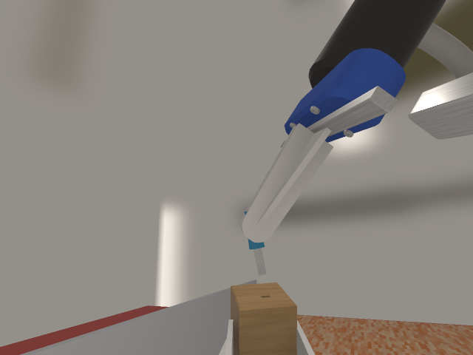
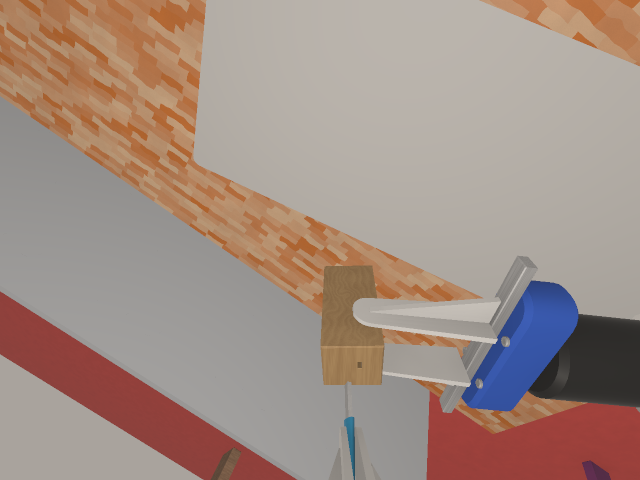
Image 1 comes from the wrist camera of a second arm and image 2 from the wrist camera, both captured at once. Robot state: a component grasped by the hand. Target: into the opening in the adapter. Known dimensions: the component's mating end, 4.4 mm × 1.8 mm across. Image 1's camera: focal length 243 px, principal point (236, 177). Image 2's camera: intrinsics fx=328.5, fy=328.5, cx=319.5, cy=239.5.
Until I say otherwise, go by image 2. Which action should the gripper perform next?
Swing the component's tail end 11° closer to the camera, pivoting on its tip. Turn it 16° counterclockwise, as seen from its tail end. Move the component 5.9 mm right. Then slide it straight in.
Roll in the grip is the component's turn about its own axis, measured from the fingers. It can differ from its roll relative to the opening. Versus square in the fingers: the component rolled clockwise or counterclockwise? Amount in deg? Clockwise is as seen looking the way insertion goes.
Unclear from this view: probably between 36° clockwise and 6° clockwise. I'd look again from closer, or from another side.
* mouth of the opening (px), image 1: (265, 296)
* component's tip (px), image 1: (262, 274)
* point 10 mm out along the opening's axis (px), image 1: (265, 277)
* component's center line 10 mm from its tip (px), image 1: (258, 256)
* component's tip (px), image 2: (347, 383)
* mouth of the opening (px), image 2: (359, 365)
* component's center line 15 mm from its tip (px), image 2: (349, 419)
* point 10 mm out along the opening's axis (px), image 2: (361, 384)
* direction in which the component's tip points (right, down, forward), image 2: [0.03, -0.70, 0.72]
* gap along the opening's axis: 9.7 mm
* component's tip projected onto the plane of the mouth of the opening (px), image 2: (347, 365)
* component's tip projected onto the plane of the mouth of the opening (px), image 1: (262, 291)
